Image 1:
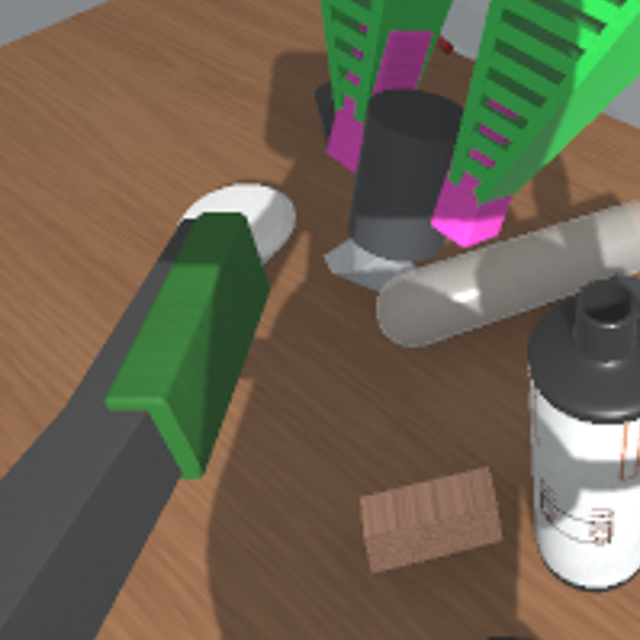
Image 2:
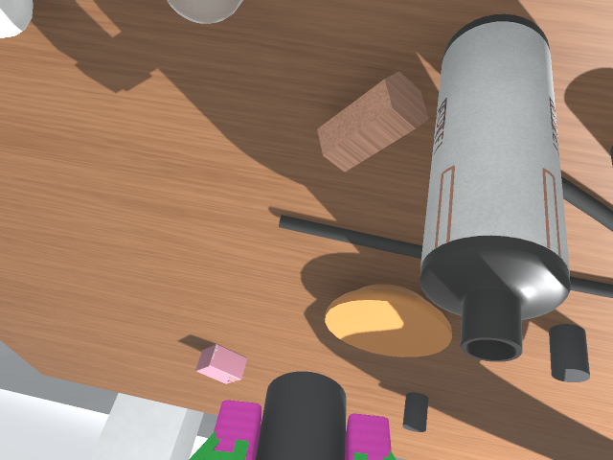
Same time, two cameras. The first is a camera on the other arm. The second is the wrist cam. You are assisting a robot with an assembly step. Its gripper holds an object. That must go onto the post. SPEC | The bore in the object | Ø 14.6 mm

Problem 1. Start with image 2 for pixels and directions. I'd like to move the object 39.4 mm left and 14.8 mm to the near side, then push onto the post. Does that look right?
No. That move goes the wrong way. Tilt the object's back end 9 degrees left and 17 degrees to the far side, pivoting on its leading end. Move the object 39.4 mm right and 14.8 mm to the near side. Then guide it straight on.
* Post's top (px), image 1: (607, 301)
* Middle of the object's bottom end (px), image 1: (396, 232)
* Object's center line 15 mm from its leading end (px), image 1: (410, 168)
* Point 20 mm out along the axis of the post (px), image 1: (611, 229)
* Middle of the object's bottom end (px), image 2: (306, 395)
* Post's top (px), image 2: (490, 350)
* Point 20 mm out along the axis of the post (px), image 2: (489, 447)
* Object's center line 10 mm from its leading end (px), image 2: (302, 434)
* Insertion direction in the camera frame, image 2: [0.21, -0.80, 0.56]
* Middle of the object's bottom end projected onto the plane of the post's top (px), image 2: (316, 347)
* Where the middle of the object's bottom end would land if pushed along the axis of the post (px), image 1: (405, 275)

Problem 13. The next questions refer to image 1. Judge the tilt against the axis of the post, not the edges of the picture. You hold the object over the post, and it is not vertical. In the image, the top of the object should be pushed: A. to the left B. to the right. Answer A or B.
A

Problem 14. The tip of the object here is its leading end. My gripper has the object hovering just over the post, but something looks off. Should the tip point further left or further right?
Further right.

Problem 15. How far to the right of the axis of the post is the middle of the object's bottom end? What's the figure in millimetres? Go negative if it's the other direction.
-40.5

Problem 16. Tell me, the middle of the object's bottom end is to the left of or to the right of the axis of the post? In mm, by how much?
Left, 40.5 mm
